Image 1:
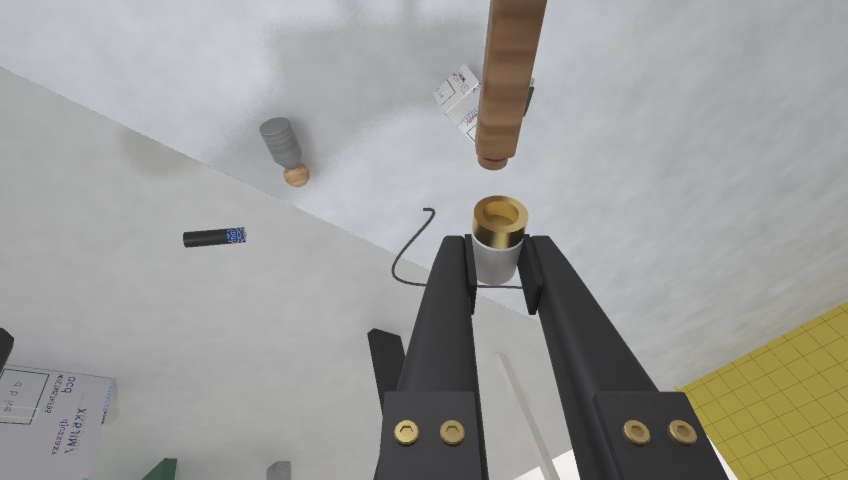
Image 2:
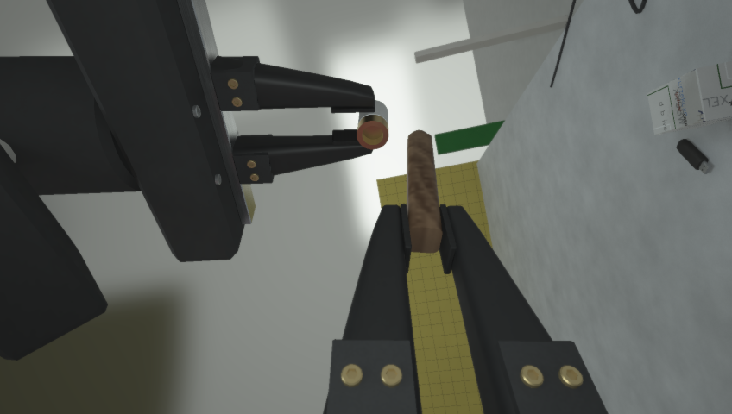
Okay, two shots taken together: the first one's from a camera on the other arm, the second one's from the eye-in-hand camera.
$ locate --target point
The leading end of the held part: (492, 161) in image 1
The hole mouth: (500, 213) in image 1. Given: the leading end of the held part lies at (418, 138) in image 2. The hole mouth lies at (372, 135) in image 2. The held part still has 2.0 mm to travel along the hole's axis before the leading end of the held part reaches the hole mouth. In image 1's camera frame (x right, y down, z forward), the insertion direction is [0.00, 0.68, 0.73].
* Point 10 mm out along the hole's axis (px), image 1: (505, 185)
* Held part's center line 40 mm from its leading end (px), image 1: (513, 26)
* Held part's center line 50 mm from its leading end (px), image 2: (422, 208)
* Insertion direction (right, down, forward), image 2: [0.03, -0.65, 0.76]
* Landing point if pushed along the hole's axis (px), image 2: (418, 136)
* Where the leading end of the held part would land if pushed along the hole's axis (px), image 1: (491, 166)
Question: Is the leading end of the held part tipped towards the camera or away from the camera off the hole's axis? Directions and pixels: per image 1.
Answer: Away
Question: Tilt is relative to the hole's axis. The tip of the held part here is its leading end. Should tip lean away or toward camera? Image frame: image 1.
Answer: toward
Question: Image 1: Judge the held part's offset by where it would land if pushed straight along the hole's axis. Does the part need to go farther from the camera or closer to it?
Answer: Closer to the camera, by 20.9 mm.
